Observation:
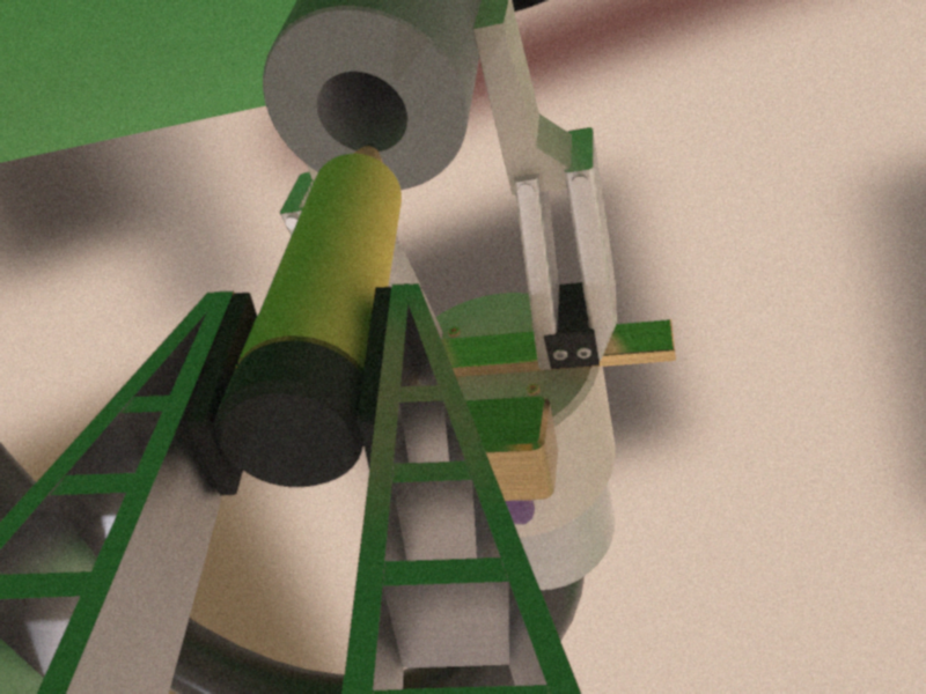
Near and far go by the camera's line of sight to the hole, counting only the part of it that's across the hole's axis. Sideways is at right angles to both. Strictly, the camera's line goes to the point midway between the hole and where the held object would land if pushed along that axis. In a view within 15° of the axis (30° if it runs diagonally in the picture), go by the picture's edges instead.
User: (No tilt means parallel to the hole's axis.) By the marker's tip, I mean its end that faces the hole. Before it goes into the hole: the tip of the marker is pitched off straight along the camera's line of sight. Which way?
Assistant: Away from the lens
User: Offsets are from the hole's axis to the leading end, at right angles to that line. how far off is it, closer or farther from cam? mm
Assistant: closer, 2 mm
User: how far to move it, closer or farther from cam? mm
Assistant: farther, 2 mm
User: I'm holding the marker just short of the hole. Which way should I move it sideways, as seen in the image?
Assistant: Left.
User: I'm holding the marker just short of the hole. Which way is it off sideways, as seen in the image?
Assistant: Right.
